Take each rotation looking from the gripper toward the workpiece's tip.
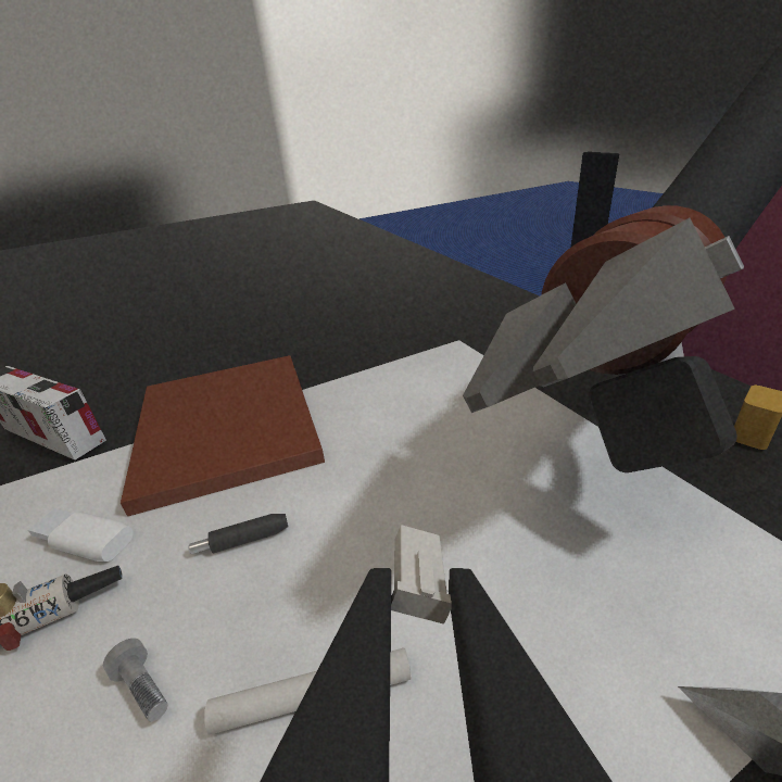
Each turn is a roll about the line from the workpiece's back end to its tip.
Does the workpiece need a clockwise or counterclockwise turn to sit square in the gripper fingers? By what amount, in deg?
counterclockwise, 18°
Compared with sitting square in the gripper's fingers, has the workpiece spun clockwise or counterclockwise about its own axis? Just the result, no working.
clockwise
